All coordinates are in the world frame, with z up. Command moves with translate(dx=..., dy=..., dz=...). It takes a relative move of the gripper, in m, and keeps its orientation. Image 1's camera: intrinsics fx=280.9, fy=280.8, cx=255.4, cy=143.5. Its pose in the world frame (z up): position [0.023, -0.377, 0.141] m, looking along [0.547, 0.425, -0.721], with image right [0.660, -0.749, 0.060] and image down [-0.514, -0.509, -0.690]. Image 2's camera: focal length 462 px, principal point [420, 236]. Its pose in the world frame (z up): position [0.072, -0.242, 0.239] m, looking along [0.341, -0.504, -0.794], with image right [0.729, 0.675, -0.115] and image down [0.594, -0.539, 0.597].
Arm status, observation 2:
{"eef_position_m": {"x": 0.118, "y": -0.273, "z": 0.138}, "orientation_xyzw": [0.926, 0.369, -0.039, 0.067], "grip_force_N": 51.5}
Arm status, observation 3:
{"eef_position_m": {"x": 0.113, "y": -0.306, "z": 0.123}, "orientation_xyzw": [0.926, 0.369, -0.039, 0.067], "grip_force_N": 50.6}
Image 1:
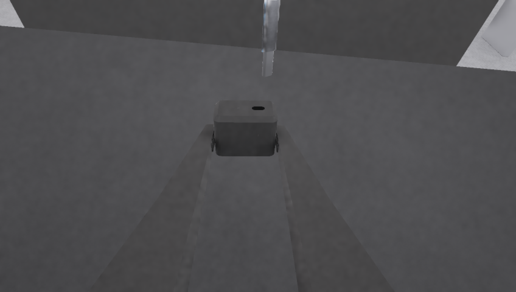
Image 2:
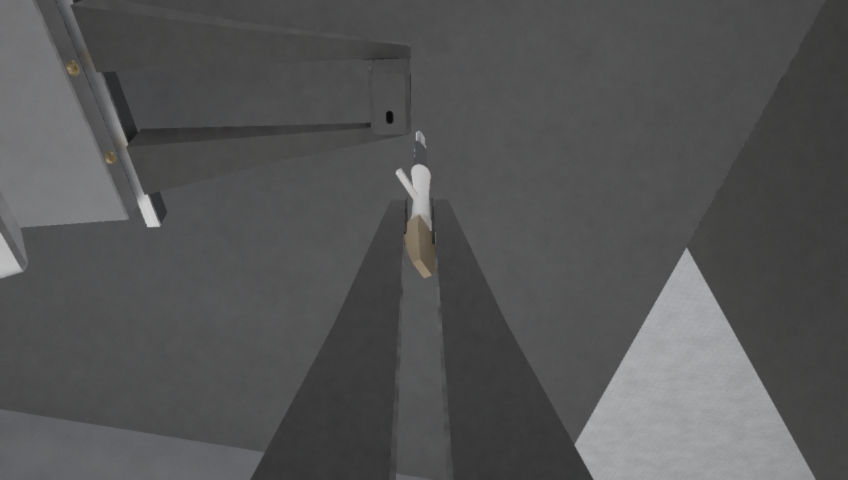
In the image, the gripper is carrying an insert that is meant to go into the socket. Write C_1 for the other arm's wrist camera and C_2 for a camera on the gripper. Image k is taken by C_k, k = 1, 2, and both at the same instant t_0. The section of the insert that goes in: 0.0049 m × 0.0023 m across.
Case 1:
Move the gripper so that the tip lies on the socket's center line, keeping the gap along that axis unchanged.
translate(dx=-0.012, dy=-0.005, dz=0.001)
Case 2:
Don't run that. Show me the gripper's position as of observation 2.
{"x": 0.118, "y": -0.273, "z": 0.138}
